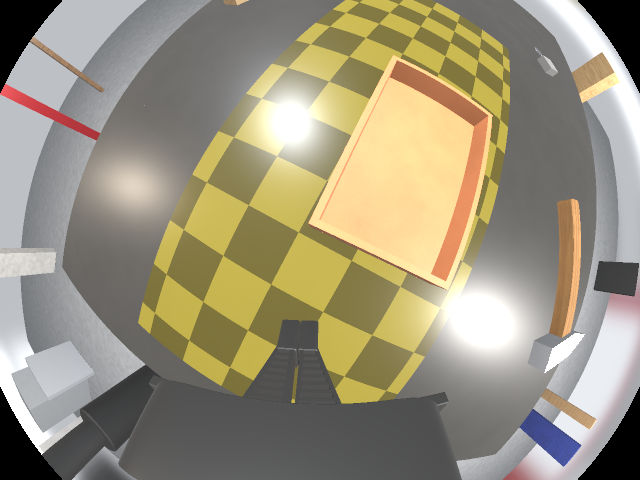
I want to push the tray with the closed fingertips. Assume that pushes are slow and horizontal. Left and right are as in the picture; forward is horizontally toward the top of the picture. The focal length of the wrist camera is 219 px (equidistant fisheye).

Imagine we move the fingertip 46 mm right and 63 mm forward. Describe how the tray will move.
It slides along with almost no turn.
